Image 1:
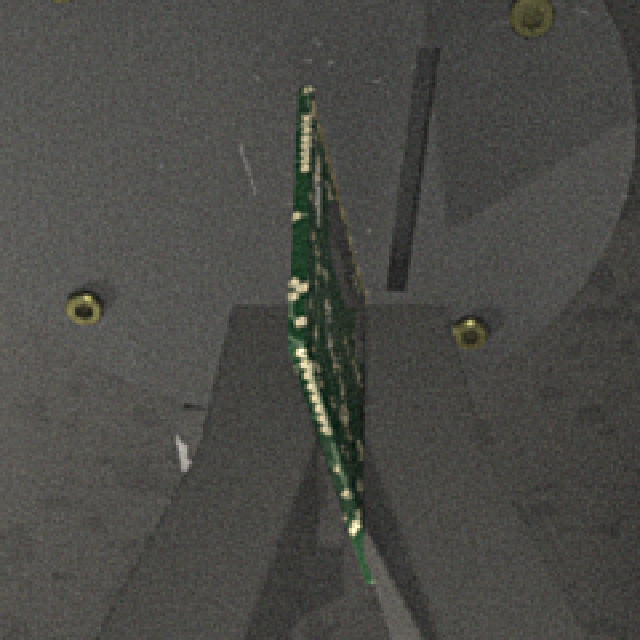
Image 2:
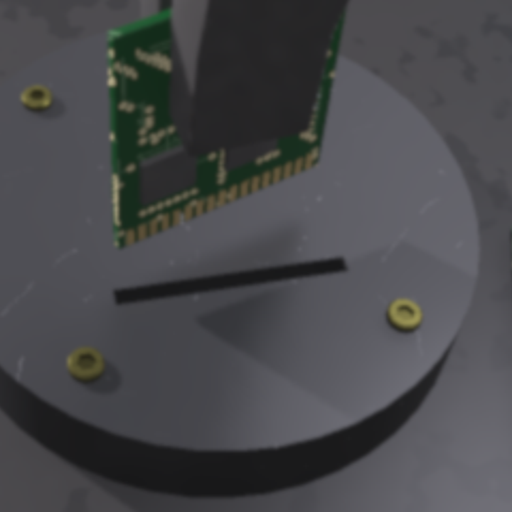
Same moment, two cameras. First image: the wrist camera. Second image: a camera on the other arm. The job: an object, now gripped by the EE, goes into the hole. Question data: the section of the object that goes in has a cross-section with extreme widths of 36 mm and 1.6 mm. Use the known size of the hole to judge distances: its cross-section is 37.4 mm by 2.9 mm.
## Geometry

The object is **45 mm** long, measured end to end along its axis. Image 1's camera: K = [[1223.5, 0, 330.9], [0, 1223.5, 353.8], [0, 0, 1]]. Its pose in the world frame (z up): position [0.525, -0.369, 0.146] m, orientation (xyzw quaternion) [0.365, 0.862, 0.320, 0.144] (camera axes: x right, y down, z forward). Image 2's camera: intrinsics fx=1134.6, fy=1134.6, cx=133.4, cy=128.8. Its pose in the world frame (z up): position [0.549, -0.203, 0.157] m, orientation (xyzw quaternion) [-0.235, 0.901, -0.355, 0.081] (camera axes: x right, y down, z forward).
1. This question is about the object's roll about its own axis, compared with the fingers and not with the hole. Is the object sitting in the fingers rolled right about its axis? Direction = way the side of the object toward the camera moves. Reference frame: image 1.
no

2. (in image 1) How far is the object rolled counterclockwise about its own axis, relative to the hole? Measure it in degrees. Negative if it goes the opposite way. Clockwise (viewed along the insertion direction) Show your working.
Across its leading end, its midline runs from [331, 210] to [344, 208]
Matched to the hole, that would run from [331, 208] to [344, 209]
So it's rolled about 17° counterclockwise
=> 17

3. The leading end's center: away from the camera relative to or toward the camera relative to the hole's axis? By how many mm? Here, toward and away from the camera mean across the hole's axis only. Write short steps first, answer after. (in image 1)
Image 1: leading end at [337, 209], hole at [411, 178]
Image 2: leading end at [218, 203], hole at [232, 280]
Let g be the gap along the axis, d the offset away from image 1's camera, and s the offset to the right in image 1
s ≈ -9.5 mm
In image 1 it looks 3.1 mm out along the axis: 0.54 g + 0.84 d + 0.05 s = 3.1
In image 2 it looks 11.5 mm out along the axis: 0.58 g - 0.38 d - 0.72 s = 11.5
Solving: g = 7.6 mm, d = -0.6 mm
=> 0.6 mm toward

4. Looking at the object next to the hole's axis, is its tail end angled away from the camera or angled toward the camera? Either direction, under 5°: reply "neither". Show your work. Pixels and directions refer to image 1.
If it were straight, the object would be seen about 34° from end-on
It's seen about 36° from end-on
Its tail end leans 36 - 34 = 2° away from the camera, so its leading end points toward the camera
=> neither

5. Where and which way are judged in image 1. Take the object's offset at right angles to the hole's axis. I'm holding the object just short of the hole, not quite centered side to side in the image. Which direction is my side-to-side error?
Leftward.

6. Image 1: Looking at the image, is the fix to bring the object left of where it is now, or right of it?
The fix is to bring it right.

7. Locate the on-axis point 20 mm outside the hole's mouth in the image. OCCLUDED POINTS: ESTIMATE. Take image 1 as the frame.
[417, 271]

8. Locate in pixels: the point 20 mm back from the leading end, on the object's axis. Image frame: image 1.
[338, 313]

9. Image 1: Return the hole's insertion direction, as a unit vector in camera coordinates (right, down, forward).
[0.01, -0.66, 0.75]

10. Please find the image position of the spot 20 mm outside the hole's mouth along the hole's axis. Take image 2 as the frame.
[243, 199]

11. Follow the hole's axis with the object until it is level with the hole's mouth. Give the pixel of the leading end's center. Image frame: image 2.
[215, 232]

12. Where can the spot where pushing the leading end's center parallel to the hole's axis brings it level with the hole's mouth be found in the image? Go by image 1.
[338, 176]
